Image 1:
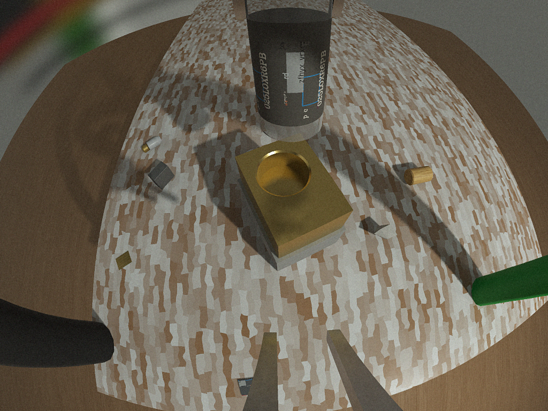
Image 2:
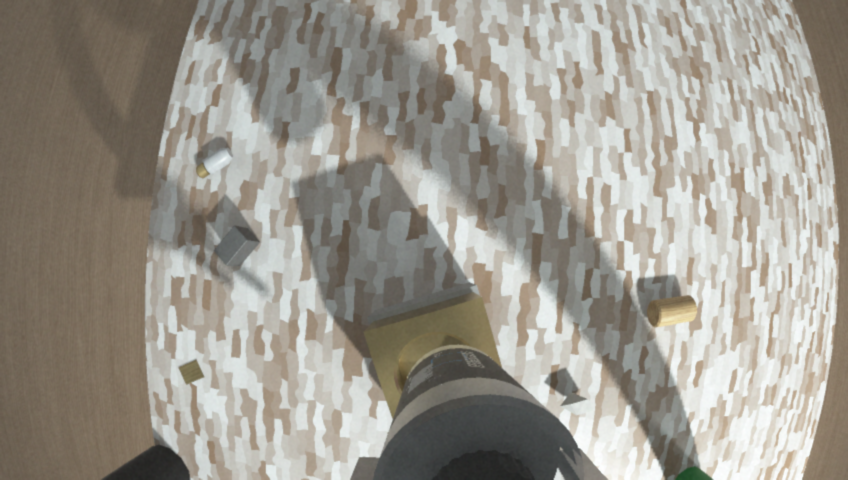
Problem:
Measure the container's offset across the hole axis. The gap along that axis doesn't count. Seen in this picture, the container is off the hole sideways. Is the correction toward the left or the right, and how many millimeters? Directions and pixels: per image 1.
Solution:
Toward the left, 5.9 mm

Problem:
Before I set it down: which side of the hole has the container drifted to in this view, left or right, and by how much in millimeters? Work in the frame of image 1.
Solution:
Right, 5.9 millimeters

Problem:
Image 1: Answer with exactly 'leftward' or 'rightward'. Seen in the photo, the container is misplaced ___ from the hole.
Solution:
rightward

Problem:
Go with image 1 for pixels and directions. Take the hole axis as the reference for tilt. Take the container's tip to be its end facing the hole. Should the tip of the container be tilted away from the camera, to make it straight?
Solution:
Yes

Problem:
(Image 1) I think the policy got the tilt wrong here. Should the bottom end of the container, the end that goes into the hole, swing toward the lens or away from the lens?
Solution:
away

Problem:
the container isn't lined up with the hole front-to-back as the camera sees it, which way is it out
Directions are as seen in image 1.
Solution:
back, away from the camera

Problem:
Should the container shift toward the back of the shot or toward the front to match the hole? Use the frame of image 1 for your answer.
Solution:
Toward the front

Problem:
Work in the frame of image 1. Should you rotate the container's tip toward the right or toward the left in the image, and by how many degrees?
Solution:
Toward the left, 2°
